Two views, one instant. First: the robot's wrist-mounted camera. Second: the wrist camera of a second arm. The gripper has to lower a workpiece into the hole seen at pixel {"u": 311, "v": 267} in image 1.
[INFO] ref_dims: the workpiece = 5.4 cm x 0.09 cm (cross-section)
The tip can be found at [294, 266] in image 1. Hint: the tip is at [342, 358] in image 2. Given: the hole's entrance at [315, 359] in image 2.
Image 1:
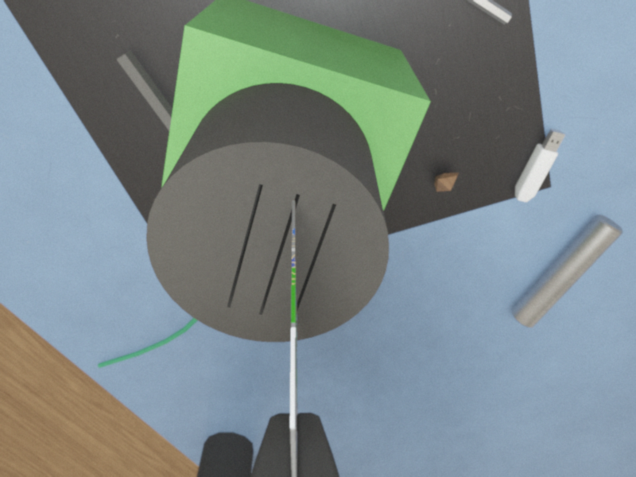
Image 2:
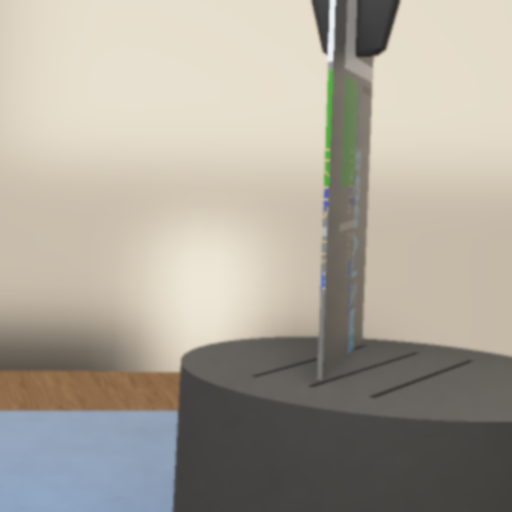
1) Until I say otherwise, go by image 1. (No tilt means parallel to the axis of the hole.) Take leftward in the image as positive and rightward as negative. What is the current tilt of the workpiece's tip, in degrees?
3°
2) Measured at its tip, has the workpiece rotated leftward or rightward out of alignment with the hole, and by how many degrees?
Leftward, 3°
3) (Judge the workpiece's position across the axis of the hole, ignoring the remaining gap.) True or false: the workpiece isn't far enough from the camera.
True
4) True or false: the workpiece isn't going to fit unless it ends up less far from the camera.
False
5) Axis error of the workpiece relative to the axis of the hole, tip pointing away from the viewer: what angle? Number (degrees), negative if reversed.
0
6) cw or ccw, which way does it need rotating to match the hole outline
cw
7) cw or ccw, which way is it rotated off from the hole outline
ccw
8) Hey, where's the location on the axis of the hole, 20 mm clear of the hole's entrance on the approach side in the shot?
[310, 304]
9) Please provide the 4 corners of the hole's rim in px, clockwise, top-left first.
[331, 206], [335, 207], [294, 320], [290, 319]
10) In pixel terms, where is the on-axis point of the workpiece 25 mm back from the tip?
[294, 314]
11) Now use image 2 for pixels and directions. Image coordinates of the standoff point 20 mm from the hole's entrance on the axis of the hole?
[322, 268]
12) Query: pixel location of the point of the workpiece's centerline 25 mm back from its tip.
[346, 242]
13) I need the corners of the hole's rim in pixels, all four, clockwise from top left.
[252, 375], [363, 345], [368, 346], [258, 376]
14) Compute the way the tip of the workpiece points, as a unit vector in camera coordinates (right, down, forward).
[0.01, 0.98, 0.18]
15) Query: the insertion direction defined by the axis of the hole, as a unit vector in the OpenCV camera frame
[-0.03, 0.98, 0.19]
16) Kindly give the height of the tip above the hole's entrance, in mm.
1
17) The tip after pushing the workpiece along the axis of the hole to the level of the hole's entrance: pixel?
[341, 363]
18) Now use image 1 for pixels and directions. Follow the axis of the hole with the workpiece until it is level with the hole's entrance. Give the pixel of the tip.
[295, 265]
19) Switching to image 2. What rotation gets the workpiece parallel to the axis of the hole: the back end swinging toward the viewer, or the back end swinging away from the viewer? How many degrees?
0°
